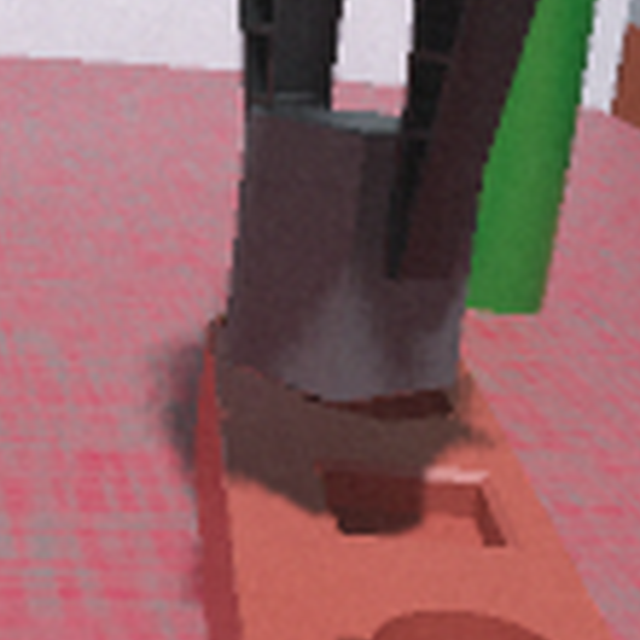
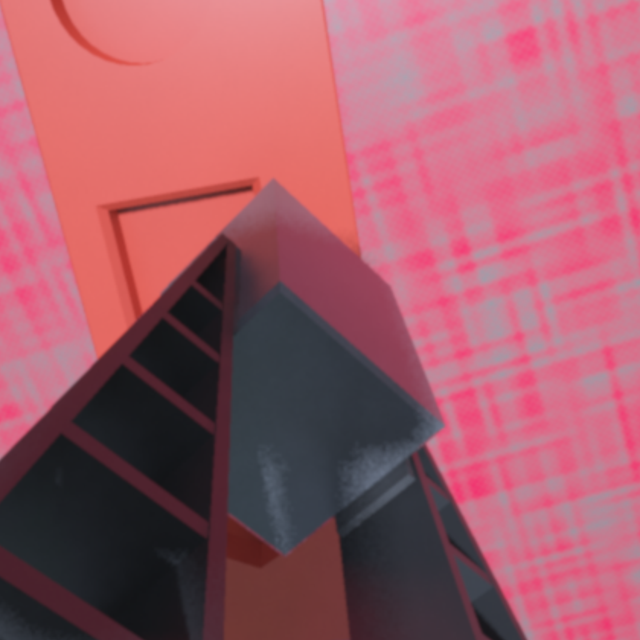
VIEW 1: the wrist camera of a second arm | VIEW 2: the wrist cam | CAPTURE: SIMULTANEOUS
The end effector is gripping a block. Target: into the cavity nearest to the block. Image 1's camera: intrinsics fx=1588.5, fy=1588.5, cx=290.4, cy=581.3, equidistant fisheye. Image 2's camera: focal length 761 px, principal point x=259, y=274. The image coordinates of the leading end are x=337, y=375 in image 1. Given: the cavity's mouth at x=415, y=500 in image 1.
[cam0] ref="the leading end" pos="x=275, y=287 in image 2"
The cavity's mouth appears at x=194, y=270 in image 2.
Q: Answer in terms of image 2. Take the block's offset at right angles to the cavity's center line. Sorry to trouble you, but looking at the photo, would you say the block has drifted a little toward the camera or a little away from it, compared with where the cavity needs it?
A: toward
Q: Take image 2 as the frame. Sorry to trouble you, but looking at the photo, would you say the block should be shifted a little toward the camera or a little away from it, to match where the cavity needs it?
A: away
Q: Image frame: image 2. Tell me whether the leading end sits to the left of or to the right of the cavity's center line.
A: Right
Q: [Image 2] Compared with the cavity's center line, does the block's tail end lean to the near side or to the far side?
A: Far side
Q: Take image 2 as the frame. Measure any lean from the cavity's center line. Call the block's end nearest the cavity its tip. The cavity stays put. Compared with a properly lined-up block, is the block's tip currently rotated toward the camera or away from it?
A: The tip is rotated 4° toward the camera.
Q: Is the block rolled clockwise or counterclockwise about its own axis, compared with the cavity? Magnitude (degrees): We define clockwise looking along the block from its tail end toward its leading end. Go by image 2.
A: 36° counterclockwise
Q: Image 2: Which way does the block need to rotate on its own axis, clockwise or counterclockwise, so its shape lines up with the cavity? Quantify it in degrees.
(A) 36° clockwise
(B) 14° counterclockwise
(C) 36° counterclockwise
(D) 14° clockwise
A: A
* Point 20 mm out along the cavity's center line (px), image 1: x=431, y=409
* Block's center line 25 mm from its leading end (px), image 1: x=352, y=250
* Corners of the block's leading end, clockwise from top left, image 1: x=228, y=362, x=341, y=350, x=447, y=389, x=333, y=405
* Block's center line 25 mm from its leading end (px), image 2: x=278, y=346
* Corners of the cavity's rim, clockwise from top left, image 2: x=106, y=212, x=252, y=186, x=278, y=324, x=140, y=347
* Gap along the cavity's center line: 26 mm
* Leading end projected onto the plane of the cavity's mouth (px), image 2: x=276, y=249
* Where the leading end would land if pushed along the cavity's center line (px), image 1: x=320, y=495
